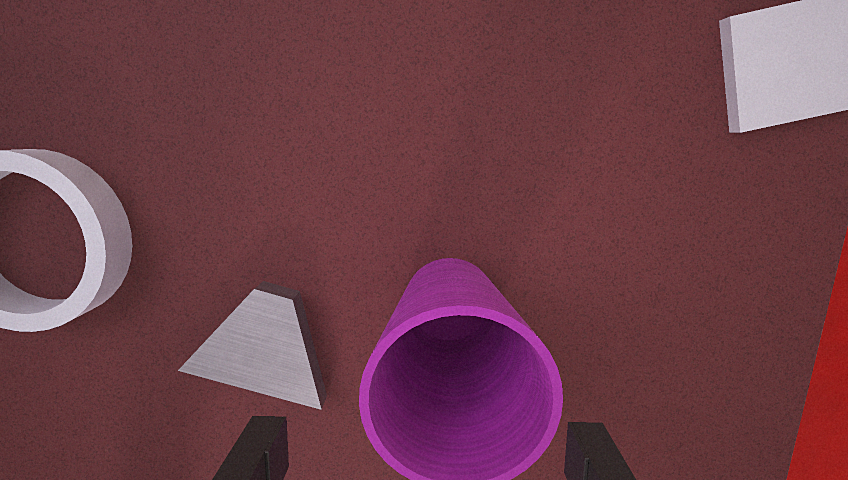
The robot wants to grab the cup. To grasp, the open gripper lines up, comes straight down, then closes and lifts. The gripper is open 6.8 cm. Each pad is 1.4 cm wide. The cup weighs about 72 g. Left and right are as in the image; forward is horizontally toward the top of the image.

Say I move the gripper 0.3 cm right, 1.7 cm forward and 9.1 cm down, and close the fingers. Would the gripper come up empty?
Yes.

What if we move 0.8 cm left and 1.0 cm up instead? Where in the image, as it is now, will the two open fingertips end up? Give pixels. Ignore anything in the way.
(241, 466) and (542, 472)

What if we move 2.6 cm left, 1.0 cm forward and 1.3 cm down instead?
(202, 377) and (458, 381)
